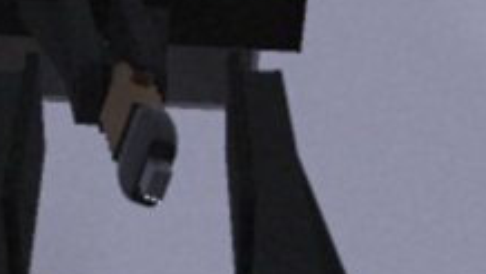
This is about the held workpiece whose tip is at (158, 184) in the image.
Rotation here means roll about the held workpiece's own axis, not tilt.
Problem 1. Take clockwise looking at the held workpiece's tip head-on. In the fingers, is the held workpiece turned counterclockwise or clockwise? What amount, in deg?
clockwise, 16 deg

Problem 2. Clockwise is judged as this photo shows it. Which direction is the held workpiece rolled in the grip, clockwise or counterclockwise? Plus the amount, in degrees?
clockwise, 16 deg

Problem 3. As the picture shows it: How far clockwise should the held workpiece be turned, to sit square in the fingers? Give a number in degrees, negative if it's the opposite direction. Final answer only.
-16

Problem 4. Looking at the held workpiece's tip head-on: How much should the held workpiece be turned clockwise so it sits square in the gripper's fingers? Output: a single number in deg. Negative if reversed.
-16
